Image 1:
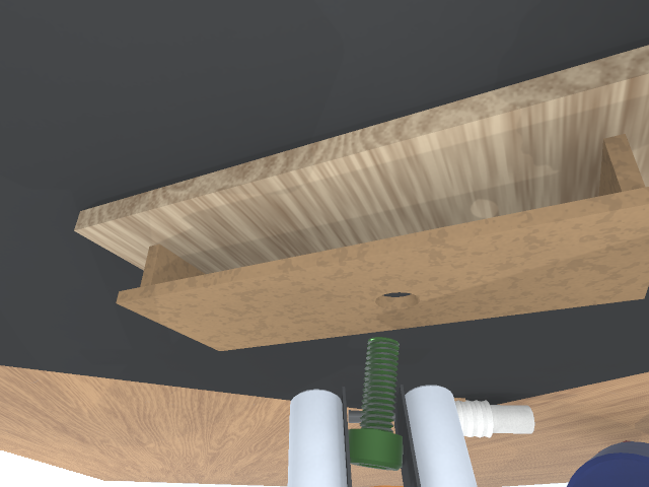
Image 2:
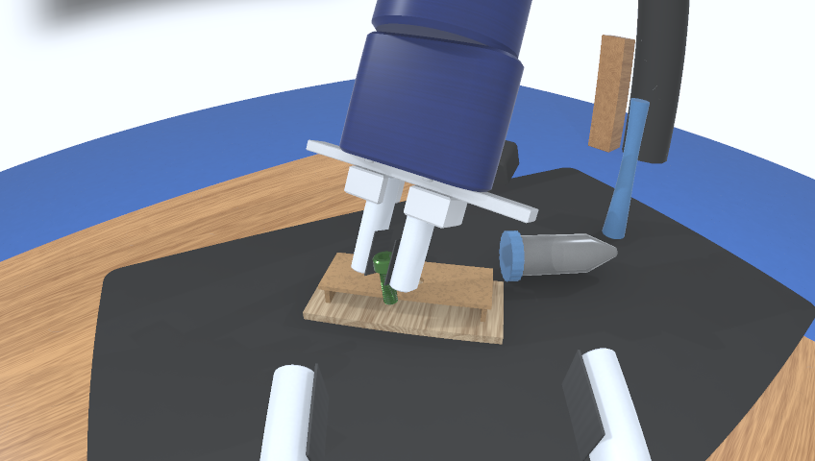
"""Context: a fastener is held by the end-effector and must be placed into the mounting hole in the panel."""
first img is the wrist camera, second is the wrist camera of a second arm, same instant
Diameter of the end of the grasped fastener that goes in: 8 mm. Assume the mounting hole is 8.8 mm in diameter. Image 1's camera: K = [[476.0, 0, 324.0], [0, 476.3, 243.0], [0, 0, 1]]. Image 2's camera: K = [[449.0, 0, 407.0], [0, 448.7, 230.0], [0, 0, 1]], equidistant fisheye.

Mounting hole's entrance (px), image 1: (397, 301)
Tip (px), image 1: (383, 341)
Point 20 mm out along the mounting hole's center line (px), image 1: (403, 404)
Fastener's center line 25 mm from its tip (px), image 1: (374, 451)
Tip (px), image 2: (390, 300)
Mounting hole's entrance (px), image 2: (416, 280)
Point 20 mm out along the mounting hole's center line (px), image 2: (416, 251)
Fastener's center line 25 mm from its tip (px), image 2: (385, 261)
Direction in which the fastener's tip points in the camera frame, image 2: [0.10, 0.89, 0.44]
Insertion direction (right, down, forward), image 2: [-0.01, 0.87, 0.49]
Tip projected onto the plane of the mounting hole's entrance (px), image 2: (390, 301)
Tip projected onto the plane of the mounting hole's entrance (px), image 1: (383, 339)
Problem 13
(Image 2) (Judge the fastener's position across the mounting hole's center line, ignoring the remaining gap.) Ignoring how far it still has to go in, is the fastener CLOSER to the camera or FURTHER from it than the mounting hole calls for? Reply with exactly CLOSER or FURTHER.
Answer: CLOSER
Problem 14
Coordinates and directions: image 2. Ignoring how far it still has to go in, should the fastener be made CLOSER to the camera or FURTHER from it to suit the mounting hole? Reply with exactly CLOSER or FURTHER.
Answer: FURTHER
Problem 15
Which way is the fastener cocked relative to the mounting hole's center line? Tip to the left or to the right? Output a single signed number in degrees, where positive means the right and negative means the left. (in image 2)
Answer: 6
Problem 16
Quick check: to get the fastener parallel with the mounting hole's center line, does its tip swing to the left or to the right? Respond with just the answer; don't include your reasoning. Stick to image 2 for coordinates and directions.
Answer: Left
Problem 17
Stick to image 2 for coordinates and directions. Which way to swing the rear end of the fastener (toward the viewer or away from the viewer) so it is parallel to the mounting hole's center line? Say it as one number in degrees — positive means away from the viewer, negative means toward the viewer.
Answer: -3
